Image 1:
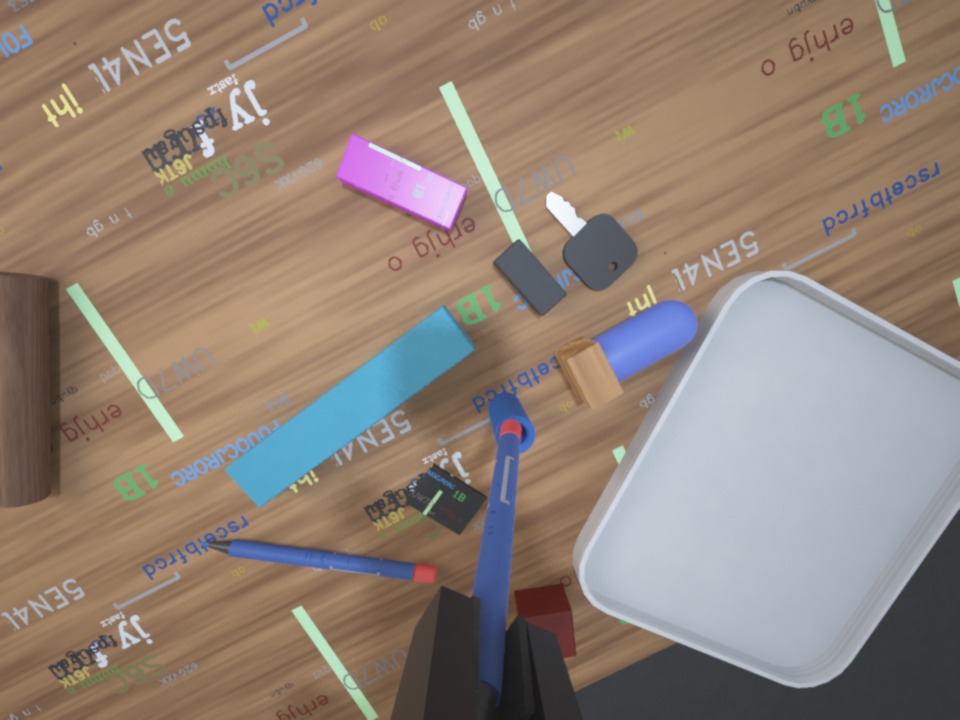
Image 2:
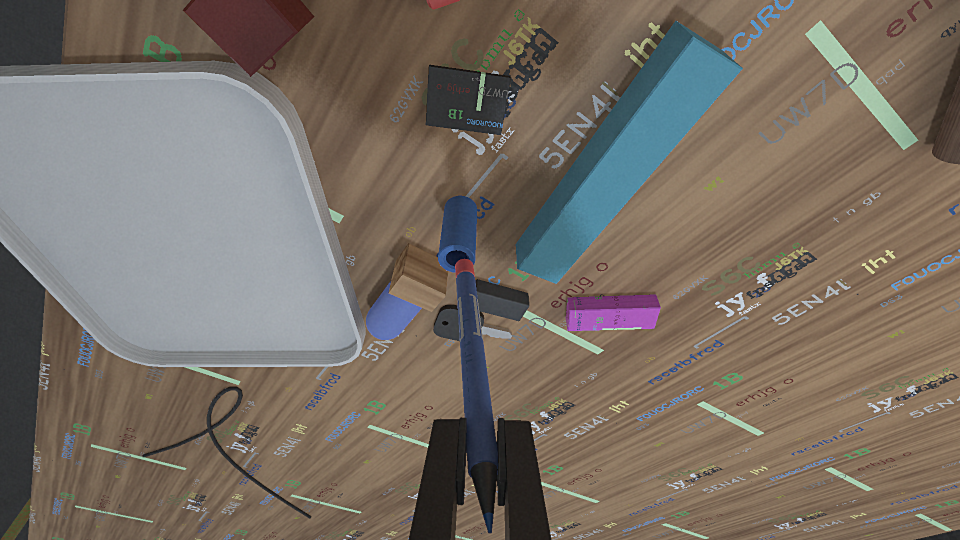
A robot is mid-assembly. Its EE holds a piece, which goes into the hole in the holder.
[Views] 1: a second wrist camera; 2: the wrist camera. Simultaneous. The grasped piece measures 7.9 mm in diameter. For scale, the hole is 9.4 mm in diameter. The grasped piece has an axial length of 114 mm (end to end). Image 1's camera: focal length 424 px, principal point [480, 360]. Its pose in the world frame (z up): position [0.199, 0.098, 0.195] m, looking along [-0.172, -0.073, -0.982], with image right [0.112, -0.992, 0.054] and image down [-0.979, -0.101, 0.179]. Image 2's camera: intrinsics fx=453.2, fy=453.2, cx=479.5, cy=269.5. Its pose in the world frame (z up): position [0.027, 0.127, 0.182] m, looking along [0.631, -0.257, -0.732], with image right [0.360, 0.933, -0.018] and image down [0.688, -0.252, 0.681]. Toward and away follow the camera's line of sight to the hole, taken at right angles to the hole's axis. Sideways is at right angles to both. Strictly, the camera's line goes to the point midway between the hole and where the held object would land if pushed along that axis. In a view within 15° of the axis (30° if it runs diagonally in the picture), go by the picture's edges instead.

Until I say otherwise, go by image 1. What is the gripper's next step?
Swing the piece's back end 13° to the right and 4° nearer to the camera, pivoting on its leading end. Shift the piece 4 mm further from the camera. Then slide it straight in.

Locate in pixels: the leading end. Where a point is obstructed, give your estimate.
[511, 427]

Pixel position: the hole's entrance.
[515, 435]

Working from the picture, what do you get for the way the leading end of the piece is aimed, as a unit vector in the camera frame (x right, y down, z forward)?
[0.13, -0.31, 0.94]

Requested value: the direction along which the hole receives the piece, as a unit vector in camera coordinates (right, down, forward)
[-0.05, -0.18, 0.98]

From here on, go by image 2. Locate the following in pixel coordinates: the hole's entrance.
[456, 259]

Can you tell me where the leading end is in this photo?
[464, 265]

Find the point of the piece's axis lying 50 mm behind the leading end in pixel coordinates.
[471, 340]

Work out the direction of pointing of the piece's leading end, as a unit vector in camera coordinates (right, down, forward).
[-0.08, -0.51, 0.85]

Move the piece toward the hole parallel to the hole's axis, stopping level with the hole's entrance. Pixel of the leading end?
[464, 264]

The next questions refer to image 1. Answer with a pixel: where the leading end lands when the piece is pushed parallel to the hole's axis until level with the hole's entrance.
[511, 426]
